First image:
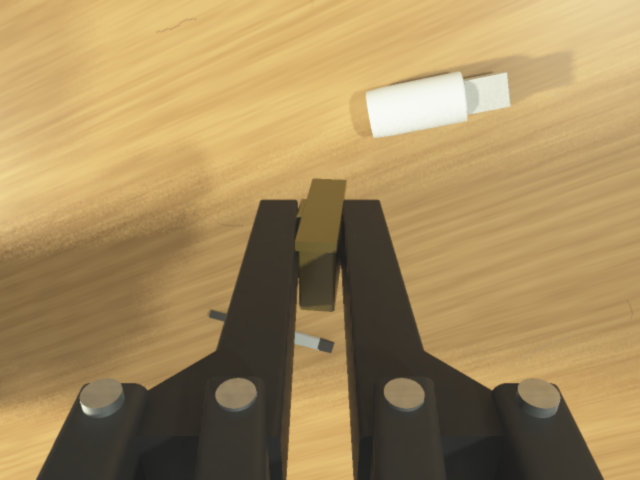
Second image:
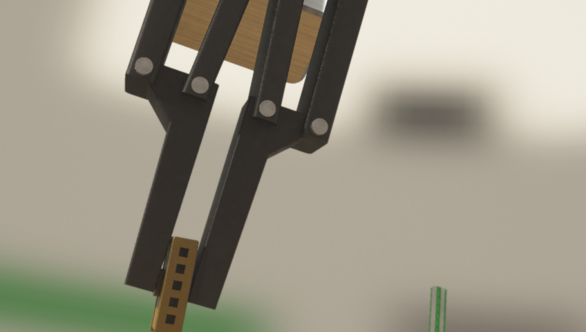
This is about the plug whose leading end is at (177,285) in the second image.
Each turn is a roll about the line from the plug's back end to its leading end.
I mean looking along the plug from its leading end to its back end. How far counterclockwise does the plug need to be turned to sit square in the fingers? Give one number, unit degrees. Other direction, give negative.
-6
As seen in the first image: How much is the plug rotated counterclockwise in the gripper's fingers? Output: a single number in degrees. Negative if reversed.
-6
